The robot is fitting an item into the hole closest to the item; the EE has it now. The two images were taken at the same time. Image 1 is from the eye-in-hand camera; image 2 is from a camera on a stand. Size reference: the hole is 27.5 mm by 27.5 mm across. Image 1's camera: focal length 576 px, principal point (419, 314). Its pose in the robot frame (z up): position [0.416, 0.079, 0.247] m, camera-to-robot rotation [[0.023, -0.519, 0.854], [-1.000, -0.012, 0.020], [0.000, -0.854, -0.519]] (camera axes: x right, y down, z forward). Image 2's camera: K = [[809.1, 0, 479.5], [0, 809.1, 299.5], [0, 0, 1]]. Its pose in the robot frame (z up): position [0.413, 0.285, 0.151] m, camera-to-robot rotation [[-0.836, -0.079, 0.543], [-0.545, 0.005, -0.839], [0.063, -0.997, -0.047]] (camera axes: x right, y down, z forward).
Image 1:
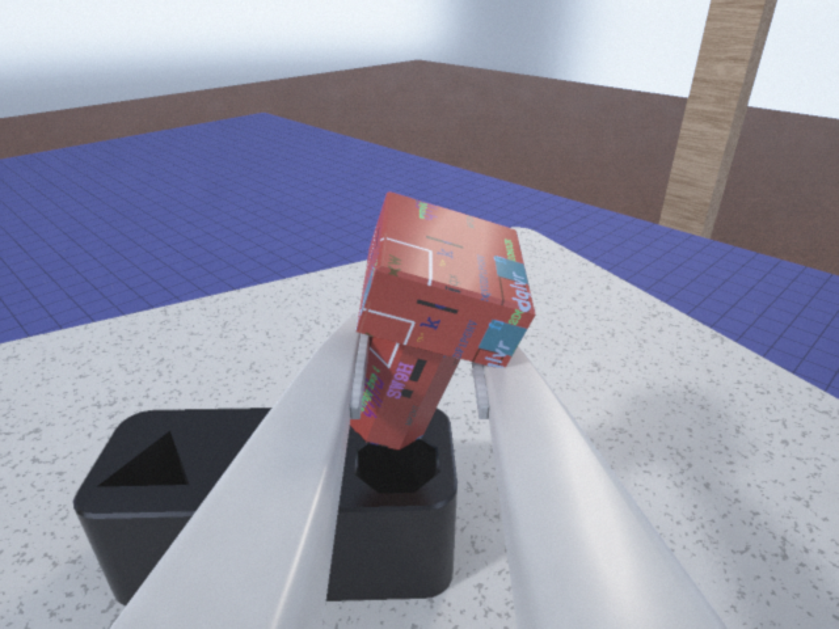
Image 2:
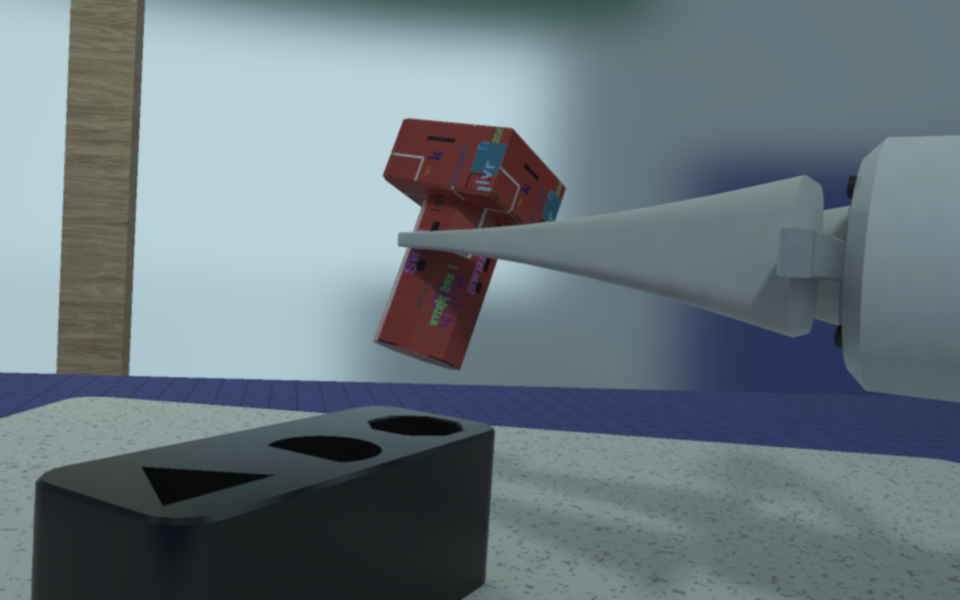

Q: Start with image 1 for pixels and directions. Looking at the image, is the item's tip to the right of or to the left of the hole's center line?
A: left
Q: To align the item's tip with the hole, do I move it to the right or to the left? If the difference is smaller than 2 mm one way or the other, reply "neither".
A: right
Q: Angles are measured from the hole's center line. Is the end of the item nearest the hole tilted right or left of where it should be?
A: left
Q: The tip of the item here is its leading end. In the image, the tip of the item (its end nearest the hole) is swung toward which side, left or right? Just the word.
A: left
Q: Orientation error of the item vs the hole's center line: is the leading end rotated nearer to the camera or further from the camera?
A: further
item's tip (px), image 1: (385, 414)
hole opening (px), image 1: (397, 460)
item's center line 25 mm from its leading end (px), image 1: (408, 360)
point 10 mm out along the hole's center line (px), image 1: (396, 438)
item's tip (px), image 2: (415, 355)
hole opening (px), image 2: (416, 425)
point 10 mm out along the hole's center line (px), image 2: (418, 392)
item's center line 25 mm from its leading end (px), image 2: (443, 277)
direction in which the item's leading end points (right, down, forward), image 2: [-0.32, 0.93, -0.16]
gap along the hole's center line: 21 mm
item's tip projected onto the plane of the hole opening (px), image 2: (411, 427)
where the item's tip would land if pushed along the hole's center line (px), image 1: (387, 461)
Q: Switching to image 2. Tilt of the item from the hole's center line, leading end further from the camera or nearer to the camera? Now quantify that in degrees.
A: 11° nearer
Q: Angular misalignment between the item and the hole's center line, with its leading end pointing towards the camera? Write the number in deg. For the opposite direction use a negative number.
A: 11
